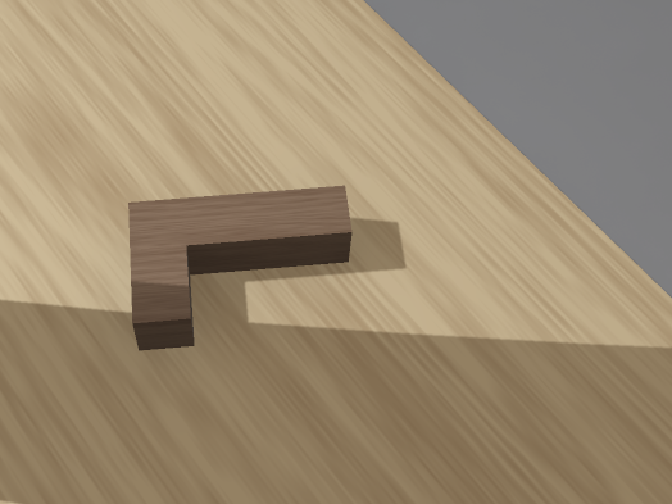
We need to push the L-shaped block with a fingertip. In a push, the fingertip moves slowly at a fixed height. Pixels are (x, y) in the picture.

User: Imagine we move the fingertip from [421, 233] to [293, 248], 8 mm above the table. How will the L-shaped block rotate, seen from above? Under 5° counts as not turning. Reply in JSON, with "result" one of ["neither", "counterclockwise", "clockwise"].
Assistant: {"result": "neither"}
